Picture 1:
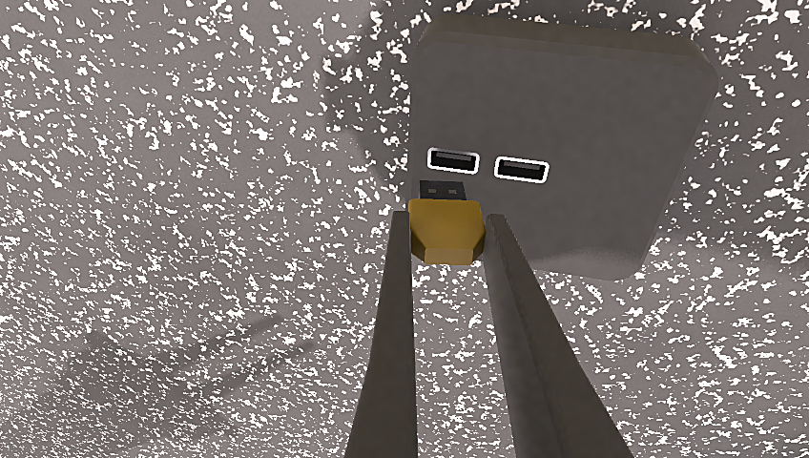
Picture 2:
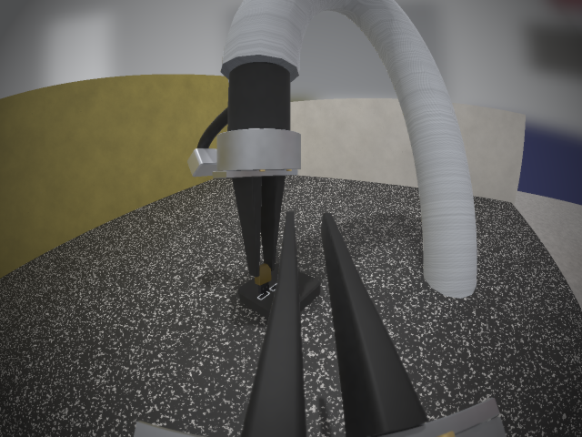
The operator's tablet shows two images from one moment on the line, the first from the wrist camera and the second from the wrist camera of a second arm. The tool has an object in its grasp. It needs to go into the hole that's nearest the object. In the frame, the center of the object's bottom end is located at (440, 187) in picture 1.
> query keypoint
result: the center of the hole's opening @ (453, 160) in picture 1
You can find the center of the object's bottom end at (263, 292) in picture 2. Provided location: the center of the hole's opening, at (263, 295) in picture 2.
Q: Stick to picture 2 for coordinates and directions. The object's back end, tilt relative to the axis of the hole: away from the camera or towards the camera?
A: Away
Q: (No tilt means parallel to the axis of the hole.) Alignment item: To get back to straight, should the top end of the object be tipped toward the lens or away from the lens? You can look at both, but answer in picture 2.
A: The top end should be tipped 11° toward the lens.
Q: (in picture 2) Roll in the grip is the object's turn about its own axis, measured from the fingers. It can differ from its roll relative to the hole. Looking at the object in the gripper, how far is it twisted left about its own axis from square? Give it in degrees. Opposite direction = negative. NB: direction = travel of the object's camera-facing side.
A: 0
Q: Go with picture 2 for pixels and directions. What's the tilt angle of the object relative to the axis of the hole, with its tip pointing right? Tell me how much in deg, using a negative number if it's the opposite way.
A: -5
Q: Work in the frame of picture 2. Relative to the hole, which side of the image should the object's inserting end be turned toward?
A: Right
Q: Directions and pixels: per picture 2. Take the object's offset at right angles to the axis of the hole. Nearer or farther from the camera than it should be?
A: nearer
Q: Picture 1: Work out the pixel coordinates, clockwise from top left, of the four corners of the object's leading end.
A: (418, 179), (463, 181), (461, 195), (417, 194)
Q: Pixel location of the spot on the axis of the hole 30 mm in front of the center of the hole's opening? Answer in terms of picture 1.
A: (437, 227)
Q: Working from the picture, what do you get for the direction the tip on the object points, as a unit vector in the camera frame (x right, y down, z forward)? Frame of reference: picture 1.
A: [-0.01, -0.56, 0.83]
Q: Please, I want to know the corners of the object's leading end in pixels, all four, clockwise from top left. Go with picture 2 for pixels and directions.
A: (258, 293), (266, 289), (269, 290), (261, 294)
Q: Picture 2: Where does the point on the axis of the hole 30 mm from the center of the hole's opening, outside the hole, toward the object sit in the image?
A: (260, 273)
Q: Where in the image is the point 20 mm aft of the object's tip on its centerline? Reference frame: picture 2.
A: (262, 275)
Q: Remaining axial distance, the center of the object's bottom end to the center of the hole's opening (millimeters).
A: 8 mm
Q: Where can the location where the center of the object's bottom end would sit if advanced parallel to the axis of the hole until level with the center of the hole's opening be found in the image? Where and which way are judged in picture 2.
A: (264, 297)
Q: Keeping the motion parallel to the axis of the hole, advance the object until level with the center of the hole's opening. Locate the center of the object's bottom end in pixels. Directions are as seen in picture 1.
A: (444, 171)
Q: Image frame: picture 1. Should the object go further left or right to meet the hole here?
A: right
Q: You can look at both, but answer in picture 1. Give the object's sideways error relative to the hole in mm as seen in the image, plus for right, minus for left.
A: -2 mm
